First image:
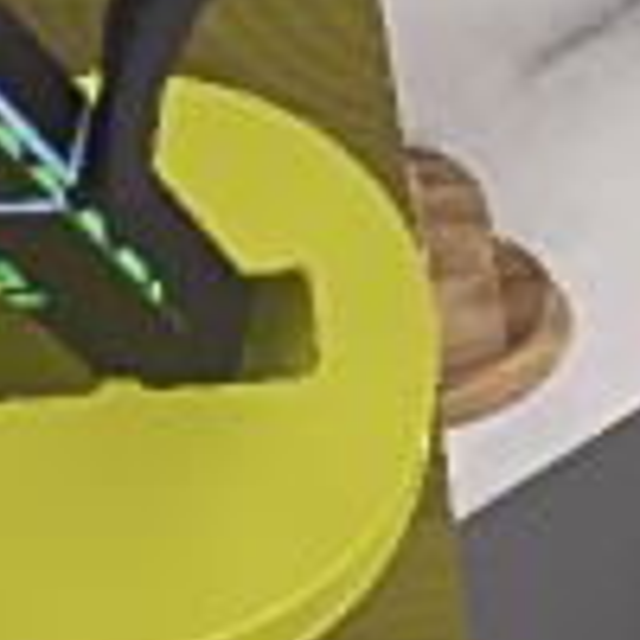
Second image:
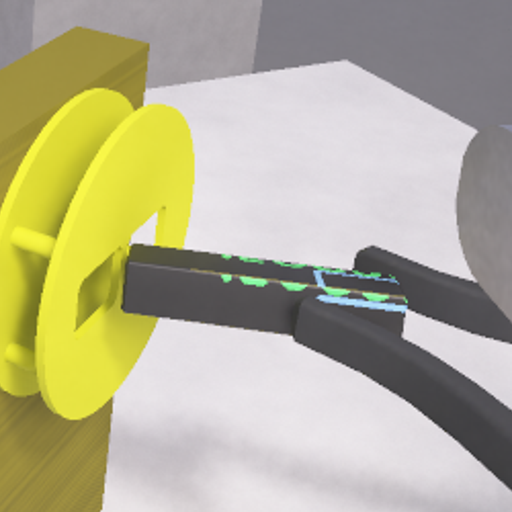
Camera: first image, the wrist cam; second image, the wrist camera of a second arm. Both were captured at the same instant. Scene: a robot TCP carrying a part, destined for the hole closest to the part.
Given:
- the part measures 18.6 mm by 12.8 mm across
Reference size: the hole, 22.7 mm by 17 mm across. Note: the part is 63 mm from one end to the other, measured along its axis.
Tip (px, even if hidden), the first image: x=179, y=335
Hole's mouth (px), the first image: x=222, y=324
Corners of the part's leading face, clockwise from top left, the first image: x=127, y=293, x=253, y=293, x=235, y=380, x=107, y=377
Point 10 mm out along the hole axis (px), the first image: x=218, y=281
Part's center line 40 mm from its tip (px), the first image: x=17, y=171
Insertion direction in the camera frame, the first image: [0.16, 0.41, 0.90]
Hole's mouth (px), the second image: x=98, y=293
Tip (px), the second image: x=125, y=276
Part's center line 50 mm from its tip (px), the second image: x=341, y=304
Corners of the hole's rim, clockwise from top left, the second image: x=78, y=284, x=122, y=243, x=117, y=301, x=73, y=344
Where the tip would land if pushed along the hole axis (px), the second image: x=109, y=270
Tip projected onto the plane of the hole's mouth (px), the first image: x=182, y=353
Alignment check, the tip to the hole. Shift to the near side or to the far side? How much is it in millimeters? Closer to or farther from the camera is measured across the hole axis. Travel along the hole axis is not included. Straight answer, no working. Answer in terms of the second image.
Near side, 2.2 mm
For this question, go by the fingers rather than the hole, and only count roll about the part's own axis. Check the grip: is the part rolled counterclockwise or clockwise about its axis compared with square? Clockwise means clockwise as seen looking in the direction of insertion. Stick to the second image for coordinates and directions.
Clockwise
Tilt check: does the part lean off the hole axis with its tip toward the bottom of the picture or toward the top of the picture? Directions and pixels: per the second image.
Down
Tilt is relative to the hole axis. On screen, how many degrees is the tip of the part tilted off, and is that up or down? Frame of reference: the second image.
12°, down
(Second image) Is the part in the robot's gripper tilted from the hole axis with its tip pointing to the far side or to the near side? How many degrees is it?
Near side, 17°
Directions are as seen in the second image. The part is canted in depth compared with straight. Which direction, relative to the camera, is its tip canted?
Toward the camera
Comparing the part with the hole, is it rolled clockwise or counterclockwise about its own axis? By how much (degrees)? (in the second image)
Clockwise, 16°
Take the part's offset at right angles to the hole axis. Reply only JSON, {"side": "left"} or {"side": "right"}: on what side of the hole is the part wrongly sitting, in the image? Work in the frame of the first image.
{"side": "left"}
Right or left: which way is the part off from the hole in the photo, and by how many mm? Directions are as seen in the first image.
Left, 5.3 mm
